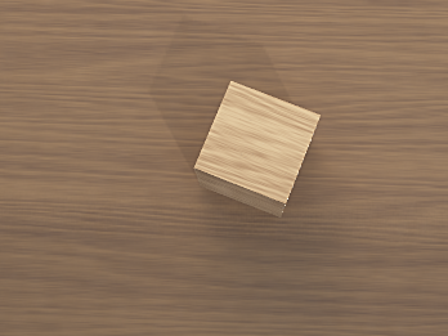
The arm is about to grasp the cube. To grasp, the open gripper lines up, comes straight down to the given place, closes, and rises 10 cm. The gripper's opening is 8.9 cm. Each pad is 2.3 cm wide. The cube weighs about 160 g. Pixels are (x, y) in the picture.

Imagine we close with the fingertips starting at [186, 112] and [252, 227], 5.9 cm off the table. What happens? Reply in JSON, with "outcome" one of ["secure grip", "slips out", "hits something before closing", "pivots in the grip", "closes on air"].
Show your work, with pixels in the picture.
Way in: clear.
The fingers overlap it by 0.5 cm from their tips.
They meet a corner or a slope.
That's too steep for friction to hold.
Answer: {"outcome": "slips out"}
